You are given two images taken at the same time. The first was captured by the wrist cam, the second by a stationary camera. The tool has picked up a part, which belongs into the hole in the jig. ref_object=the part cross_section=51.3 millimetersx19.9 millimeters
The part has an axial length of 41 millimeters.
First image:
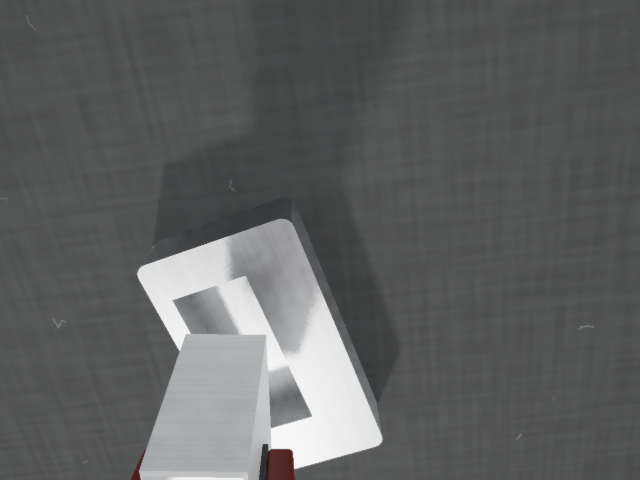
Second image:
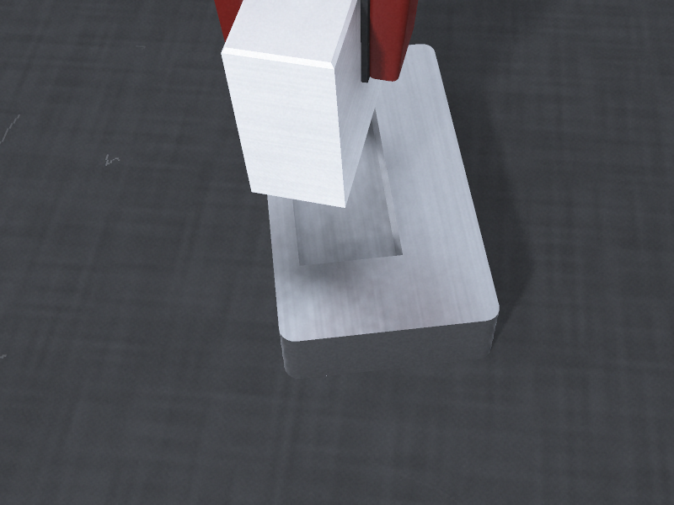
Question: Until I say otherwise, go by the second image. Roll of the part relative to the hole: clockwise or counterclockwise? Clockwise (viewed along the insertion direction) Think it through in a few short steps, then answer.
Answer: Across its leading end, its midline runs from (288, 102) to (370, 114)
Matched to the hole, that would run from (287, 113) to (370, 103)
So it's rolled about 20° clockwise
Final answer: clockwise
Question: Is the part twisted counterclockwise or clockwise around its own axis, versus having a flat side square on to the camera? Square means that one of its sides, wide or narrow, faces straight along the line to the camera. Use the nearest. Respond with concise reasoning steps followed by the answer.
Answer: Across its leading end, its midline runs from (288, 102) to (370, 114)
Square to the camera, that would run from (286, 112) to (370, 104)
So it's rolled about 18° clockwise
Final answer: clockwise
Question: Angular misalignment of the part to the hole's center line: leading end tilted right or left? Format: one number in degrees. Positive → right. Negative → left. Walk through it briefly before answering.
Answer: Leading end at (328, 108)
20 mm back along its center line: (322, 42)
If it were straight, that would be at (325, 38)
The difference has a component of 3.0 px left
At about 4.97 px/mm, that's 3.0 / 4.97 = 0.6 mm
Its back end leans asin(0.6 / 20) = 2° that way, so its leading end points right
Final answer: 2
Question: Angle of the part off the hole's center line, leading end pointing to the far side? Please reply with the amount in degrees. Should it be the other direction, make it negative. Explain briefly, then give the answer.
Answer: If it were straight, the part would be seen about 45° from end-on
It's seen about 41° from end-on
Its back end leans 45 - 41 = 4° to the near side, so its leading end points to the far side
Final answer: 4
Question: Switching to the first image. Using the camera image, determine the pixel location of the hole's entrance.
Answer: (246, 361)
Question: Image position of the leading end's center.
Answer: (233, 408)
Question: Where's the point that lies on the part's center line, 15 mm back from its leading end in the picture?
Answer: (224, 454)
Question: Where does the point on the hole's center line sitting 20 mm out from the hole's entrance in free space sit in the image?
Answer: (238, 407)
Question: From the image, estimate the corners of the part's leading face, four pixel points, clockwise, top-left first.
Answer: (189, 334), (263, 335), (270, 471), (207, 471)
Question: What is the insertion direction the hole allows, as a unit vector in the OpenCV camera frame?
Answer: [0.00, -0.42, 0.91]
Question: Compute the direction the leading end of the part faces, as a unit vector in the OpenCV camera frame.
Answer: [0.01, -0.47, 0.88]
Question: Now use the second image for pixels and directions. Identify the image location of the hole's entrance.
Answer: (337, 167)
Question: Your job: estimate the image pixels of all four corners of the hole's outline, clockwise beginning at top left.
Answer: (280, 91), (370, 83), (402, 254), (299, 265)
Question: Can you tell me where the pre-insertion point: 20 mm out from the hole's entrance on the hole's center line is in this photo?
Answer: (335, 107)
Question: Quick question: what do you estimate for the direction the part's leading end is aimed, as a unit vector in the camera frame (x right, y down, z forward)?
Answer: [0.05, 0.54, 0.84]
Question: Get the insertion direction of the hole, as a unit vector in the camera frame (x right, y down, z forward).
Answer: [0.02, 0.59, 0.81]
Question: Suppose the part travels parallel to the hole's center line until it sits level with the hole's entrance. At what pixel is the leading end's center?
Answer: (331, 168)
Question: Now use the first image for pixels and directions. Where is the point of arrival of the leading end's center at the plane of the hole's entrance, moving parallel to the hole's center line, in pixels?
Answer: (241, 362)
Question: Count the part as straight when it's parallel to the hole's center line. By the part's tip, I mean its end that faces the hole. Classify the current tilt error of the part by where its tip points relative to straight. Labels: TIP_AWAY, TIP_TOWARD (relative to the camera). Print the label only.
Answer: TIP_TOWARD
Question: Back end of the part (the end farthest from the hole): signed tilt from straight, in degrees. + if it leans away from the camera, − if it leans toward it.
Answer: 4°
